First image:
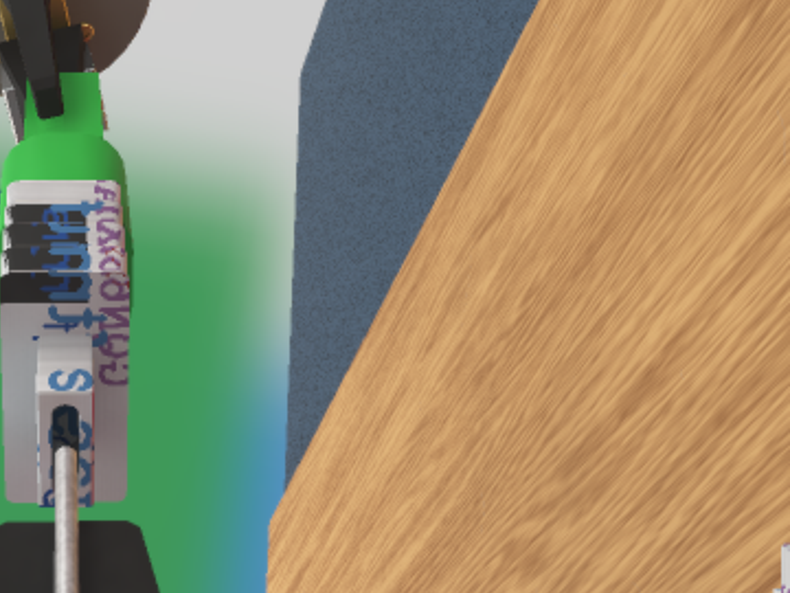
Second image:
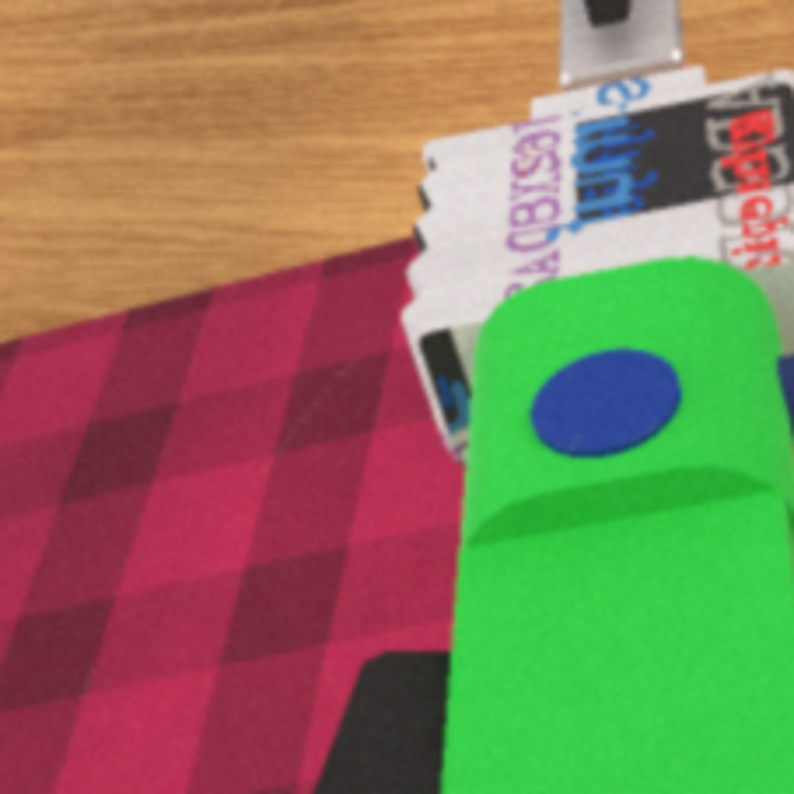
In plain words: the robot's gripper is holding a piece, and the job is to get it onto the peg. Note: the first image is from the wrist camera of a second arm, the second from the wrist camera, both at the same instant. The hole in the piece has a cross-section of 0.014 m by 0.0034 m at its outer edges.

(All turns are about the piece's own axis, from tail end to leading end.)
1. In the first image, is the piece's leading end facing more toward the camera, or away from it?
Toward
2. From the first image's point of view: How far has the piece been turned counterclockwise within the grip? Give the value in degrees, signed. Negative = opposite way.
-12
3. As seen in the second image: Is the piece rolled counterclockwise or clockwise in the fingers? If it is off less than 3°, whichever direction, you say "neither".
Counterclockwise
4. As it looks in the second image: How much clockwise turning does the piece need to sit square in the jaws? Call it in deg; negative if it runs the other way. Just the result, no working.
12
